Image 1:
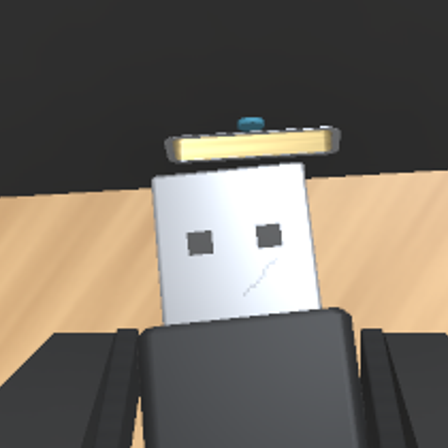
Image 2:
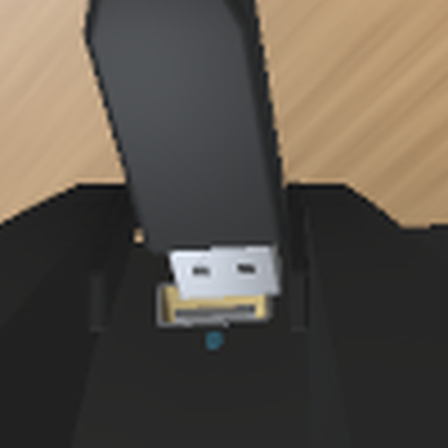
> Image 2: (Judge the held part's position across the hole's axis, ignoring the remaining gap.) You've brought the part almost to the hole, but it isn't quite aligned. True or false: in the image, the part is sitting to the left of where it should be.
False
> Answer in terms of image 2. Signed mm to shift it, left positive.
2.3 mm
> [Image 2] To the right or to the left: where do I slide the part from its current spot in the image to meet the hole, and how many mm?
To the left, 2.3 mm
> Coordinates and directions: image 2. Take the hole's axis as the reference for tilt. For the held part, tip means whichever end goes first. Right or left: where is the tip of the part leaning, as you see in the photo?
right
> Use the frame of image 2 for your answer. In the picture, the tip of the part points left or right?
right
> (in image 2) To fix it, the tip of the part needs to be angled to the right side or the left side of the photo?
It needs to be angled to the left side.
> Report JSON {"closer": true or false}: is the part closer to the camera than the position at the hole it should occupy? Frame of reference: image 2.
{"closer": false}
